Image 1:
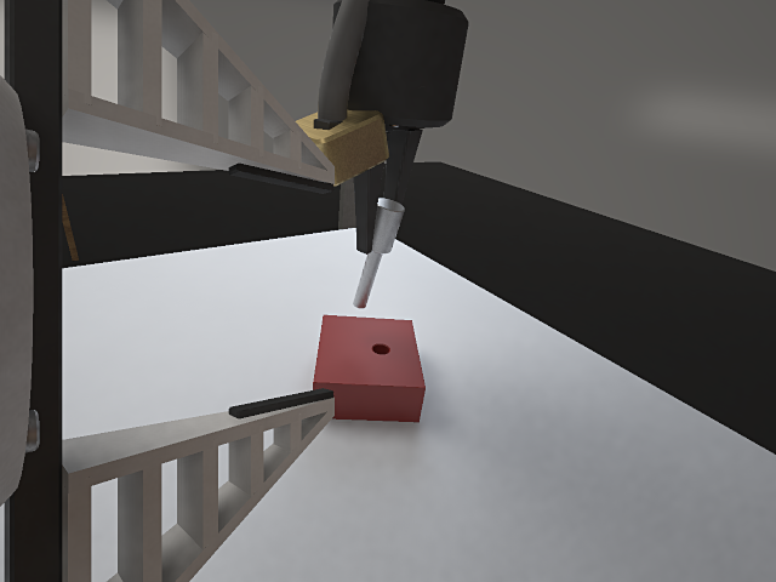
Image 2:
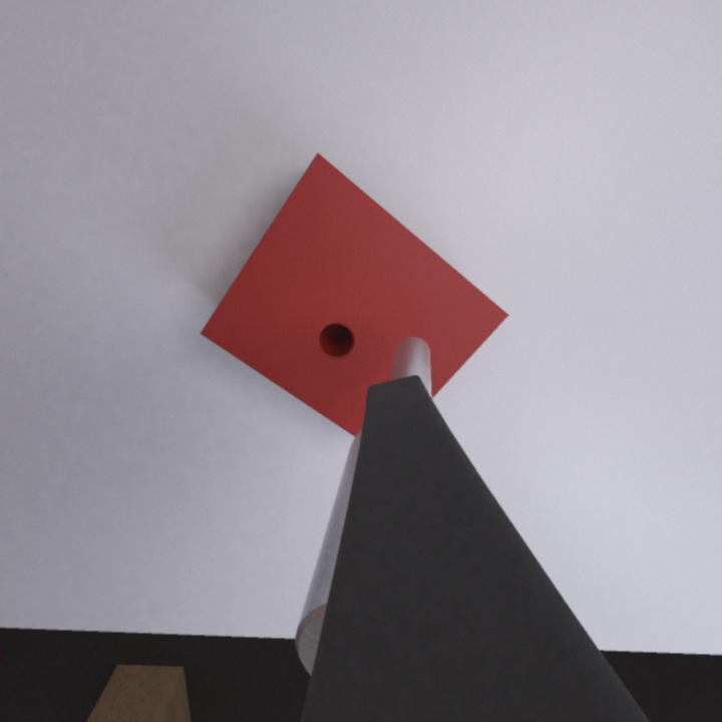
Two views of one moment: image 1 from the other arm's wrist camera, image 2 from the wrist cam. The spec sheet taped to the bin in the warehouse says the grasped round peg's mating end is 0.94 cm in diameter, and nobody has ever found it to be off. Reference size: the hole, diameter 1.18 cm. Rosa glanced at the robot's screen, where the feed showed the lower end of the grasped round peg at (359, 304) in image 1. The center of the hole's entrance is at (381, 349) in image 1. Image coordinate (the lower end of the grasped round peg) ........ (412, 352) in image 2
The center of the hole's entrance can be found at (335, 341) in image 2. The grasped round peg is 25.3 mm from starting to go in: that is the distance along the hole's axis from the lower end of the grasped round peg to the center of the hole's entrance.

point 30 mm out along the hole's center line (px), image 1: (385, 311)
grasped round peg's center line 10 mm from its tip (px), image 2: (411, 368)

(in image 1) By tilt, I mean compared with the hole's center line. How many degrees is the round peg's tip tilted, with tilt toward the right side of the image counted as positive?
-10.1°

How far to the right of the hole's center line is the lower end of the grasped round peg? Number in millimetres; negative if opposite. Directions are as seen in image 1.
-18.1

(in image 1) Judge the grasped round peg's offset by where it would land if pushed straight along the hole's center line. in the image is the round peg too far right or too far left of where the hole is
too far left

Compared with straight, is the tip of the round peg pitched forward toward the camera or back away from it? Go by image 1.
The tip is pitched back away from the camera.
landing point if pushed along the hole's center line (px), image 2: (402, 329)

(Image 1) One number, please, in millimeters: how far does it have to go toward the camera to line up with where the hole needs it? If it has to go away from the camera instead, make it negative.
+14.1 mm
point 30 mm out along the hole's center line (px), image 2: (329, 372)
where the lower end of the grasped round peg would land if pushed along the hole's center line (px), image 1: (356, 335)
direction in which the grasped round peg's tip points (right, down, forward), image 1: [-0.28, 0.82, 0.50]
